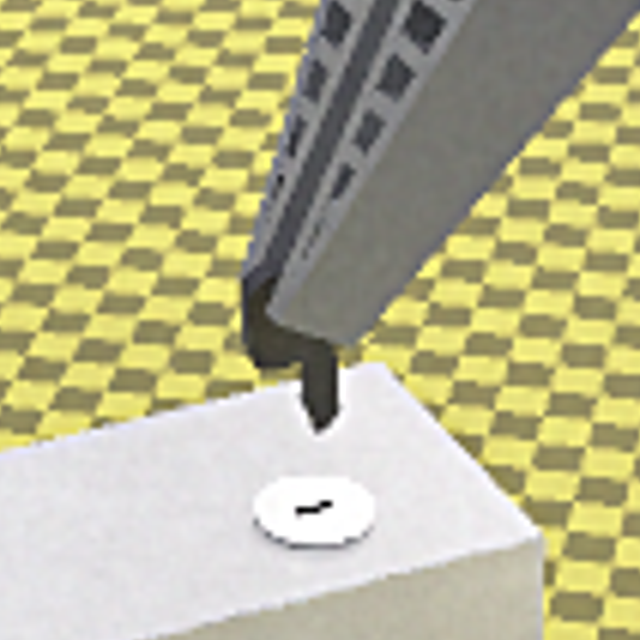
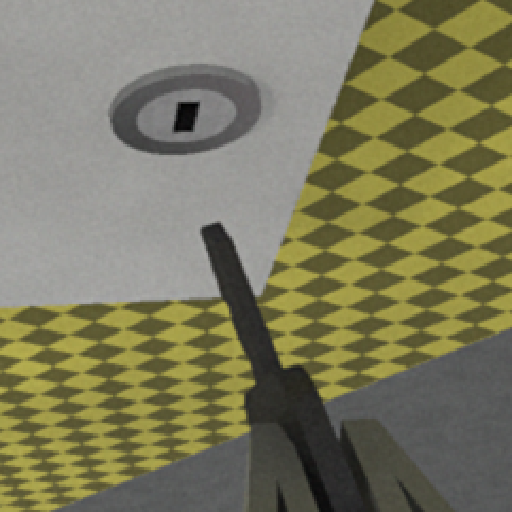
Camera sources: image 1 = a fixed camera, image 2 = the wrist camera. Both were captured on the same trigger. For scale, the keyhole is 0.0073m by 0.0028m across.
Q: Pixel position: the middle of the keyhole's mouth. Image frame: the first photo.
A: (314, 508)
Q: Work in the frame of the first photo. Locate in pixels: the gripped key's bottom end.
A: (319, 427)
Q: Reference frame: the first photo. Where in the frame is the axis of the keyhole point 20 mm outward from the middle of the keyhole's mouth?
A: (314, 403)
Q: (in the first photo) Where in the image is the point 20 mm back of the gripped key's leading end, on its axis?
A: (313, 346)
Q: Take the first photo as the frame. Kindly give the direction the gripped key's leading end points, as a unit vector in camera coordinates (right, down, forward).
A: [0.12, 0.72, 0.69]
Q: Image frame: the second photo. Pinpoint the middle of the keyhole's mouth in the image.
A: (186, 116)
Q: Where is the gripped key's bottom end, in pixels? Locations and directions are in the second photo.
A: (209, 226)
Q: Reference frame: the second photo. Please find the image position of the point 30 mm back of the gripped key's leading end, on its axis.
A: (302, 465)
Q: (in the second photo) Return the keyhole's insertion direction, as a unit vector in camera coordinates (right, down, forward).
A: [-0.05, -0.86, 0.50]
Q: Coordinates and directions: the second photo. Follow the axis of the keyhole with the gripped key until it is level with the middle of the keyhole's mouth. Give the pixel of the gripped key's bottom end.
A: (194, 115)
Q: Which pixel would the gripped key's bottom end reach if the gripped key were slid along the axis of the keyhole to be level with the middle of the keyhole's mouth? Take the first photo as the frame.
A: (318, 511)
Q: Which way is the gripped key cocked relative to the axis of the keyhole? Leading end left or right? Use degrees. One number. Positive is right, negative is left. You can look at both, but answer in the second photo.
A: -13
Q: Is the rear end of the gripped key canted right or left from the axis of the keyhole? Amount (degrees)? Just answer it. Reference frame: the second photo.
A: Right, 13°
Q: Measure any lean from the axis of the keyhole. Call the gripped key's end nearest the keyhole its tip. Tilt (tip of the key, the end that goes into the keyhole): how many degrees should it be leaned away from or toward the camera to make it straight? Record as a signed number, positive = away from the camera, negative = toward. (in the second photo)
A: 13°
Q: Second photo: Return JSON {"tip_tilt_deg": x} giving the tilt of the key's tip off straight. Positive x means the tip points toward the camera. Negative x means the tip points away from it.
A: {"tip_tilt_deg": 13}
